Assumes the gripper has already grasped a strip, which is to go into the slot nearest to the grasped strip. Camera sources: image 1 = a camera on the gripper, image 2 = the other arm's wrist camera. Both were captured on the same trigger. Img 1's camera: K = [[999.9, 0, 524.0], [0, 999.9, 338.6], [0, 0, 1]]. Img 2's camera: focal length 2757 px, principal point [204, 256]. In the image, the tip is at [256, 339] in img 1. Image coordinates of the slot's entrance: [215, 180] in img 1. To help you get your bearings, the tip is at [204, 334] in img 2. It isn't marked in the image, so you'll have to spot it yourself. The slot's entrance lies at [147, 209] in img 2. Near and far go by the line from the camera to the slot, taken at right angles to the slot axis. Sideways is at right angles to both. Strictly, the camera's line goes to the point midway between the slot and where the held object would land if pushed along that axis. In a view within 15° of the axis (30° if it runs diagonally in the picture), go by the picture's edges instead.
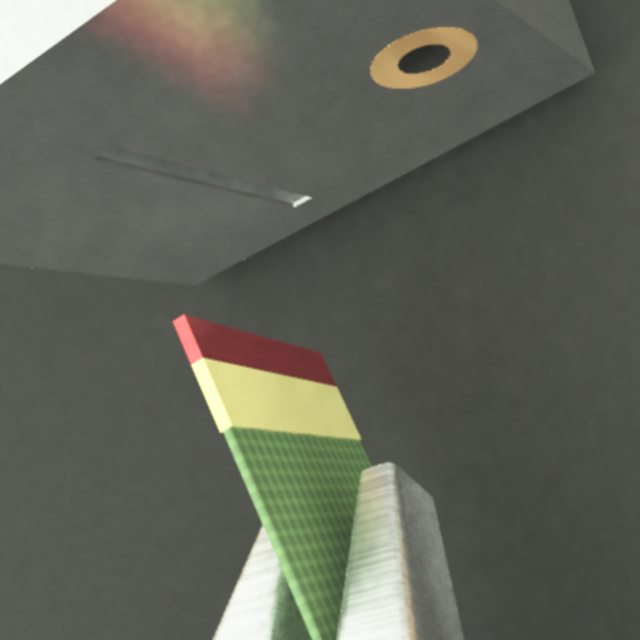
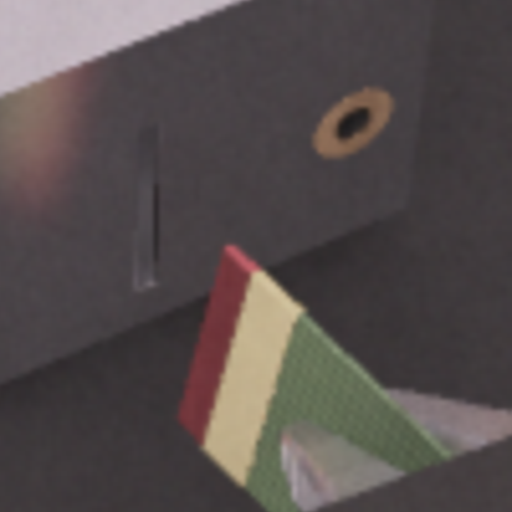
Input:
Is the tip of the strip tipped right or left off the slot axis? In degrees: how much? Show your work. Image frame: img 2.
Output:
Tip at [204, 334]
10 mm back along its center line: [272, 401]
If it were straight, that would be at [257, 410]
The difference has a component of 17.5 px right
At about 10.74 px/mm, that's 17.5 / 10.74 = 1.6 mm
Its back end leans asin(1.6 / 10) = 9° that way, so its tip points left
Answer: Left, 9 deg
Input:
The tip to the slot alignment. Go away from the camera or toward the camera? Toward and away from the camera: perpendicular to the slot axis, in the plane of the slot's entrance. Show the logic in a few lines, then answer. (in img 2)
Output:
Img 2: tip at [204, 334], slot at [147, 209]
Img 1: tip at [256, 339], slot at [215, 180]
Let g be the gap along the axis, d the offset away from img 2's camera, and s the offset to the right in img 2
s ≈ -2.5 mm
In img 2 it looks 12.7 mm out along the axis: 0.83 g + 0.55 d = 12.7
In img 1 it looks -0.3 mm across the axis (right is positive): 0.87 d + 0.49 s = -0.3
Solving: g = 14.6 mm, d = 1.1 mm
Answer: Toward
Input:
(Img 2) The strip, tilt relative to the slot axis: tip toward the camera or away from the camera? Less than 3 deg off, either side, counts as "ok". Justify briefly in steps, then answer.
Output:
Tip at [204, 334]
10 mm back along its center line: [272, 401]
If it were straight, that would be at [257, 410]
The difference has a component of 3.5 px away from the camera
At about 5.16 px/mm, that's 3.5 / 5.16 = 0.7 mm
Its back end leans asin(0.7 / 10) = 4° that way, so its tip points toward the camera
Answer: Toward
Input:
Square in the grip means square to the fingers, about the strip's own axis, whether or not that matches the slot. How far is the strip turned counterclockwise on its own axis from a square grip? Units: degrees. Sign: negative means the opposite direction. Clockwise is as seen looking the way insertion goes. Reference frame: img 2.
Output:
-8
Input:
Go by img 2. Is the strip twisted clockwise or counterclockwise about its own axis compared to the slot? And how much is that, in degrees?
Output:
Clockwise, 12 deg
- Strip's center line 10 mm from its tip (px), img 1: [299, 436]
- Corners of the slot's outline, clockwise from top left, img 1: [98, 158], [113, 149], [307, 198], [294, 205]
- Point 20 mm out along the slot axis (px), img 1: [272, 389]
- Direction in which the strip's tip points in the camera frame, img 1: [-0.45, -0.86, 0.25]
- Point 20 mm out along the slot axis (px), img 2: [251, 355]
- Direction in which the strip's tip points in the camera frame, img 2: [-0.64, -0.61, 0.46]
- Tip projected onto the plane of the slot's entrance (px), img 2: [130, 230]
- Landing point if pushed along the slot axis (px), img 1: [215, 193]
